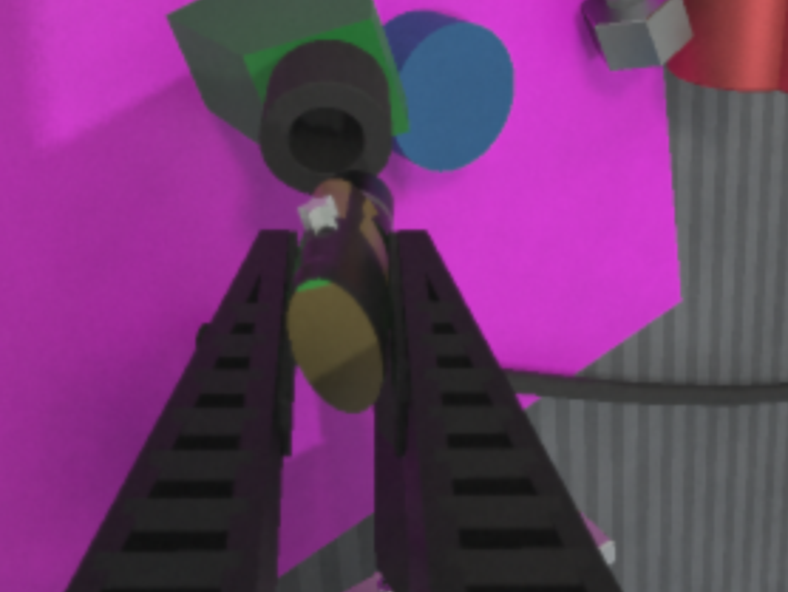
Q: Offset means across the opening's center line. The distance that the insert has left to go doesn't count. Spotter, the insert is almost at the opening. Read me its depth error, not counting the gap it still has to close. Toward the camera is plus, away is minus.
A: -4.6 mm
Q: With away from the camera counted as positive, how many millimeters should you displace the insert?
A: -4.6 mm
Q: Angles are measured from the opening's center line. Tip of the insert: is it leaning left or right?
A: Right.
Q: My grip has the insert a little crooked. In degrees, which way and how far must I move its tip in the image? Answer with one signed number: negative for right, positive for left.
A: 4°
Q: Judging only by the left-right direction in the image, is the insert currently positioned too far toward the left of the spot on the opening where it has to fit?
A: No
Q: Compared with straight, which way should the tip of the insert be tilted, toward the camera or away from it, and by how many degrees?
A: Toward the camera, 9°
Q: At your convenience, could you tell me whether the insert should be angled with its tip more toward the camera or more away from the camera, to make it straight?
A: Toward
